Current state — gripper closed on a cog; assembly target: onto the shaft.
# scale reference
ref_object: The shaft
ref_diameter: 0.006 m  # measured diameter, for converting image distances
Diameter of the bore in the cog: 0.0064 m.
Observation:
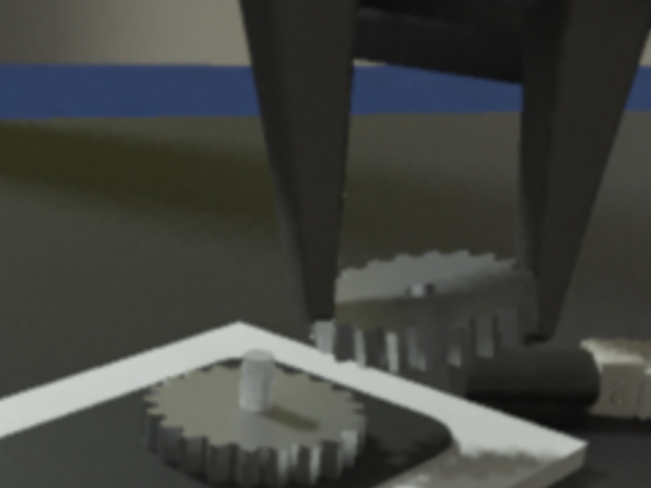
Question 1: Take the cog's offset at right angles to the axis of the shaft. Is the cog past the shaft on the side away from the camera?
Yes
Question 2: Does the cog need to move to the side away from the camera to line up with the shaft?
No
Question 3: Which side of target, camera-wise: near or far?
Far.
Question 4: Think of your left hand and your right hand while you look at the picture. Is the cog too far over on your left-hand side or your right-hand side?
It's too far over on the right-hand side.
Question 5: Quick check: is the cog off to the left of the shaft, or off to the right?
It's off to the right.
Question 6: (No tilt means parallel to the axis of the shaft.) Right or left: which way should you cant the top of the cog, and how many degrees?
Right, 11 degrees
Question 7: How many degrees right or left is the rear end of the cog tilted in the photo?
11° left.
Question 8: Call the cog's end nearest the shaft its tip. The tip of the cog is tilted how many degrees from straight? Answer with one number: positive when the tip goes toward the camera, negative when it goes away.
-3°
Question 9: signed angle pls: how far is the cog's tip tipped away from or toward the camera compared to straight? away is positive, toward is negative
+3°
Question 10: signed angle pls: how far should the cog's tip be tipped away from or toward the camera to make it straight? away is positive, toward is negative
-3°
